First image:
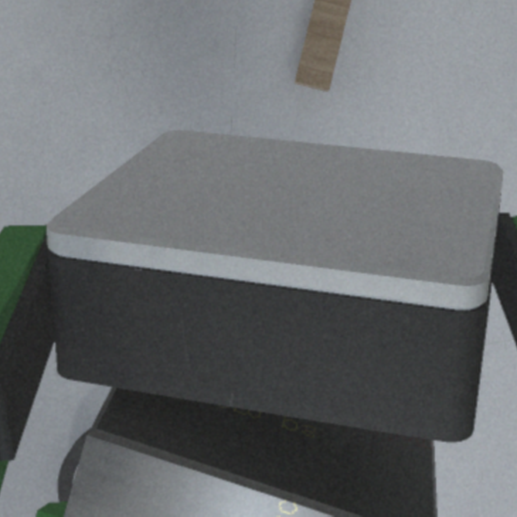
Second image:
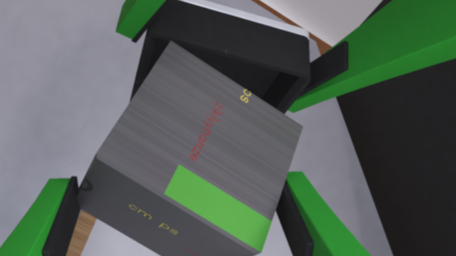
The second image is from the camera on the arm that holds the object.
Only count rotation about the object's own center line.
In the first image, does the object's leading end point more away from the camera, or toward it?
toward
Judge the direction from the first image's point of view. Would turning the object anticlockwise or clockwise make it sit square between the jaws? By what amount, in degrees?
clockwise, 24.1°
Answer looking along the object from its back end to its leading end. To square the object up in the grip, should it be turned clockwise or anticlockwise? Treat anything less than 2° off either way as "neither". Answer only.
anticlockwise
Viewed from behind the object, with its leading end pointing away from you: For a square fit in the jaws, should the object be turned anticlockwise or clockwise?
anticlockwise
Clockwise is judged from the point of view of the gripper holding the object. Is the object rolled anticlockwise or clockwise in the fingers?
clockwise
